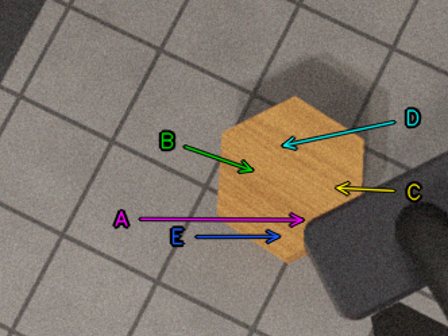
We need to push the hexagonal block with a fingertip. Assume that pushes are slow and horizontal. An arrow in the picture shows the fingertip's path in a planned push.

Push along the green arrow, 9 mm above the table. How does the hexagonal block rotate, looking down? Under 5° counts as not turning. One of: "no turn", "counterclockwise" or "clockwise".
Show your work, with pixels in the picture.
The push goes from [185, 146] to [251, 170].
In the picture, it goes mostly right.
The center of mass is at [291, 183].
The push's line passes through the center of mass.
Pushing right, through the center of mass, slides it with almost no turn.
Answer: no turn
